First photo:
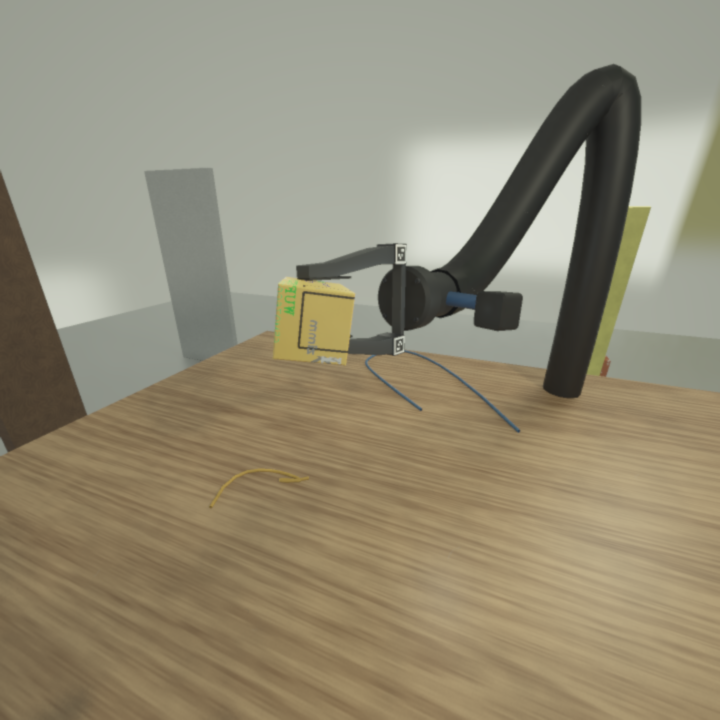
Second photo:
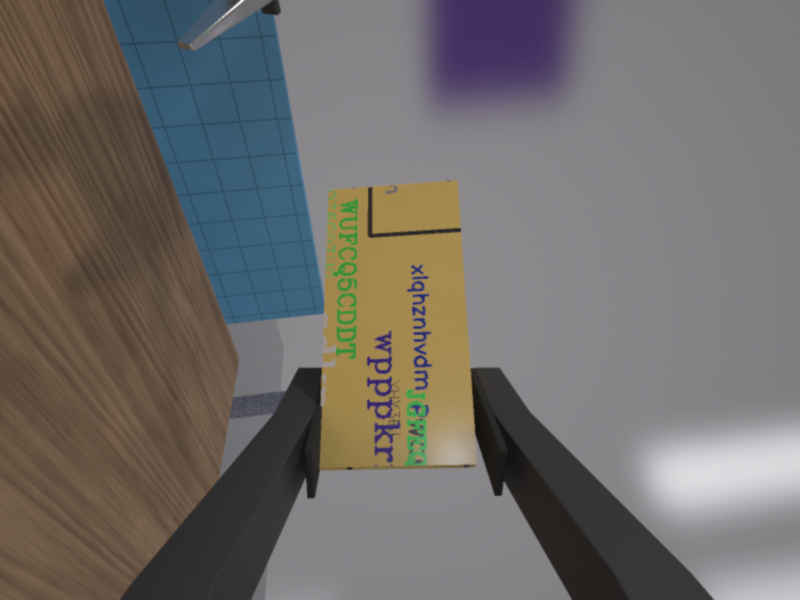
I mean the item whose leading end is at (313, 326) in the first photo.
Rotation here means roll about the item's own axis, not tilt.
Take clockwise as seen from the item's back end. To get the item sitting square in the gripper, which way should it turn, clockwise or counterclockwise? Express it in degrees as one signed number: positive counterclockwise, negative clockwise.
-9
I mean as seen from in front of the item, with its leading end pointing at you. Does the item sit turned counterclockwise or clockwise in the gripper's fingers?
clockwise
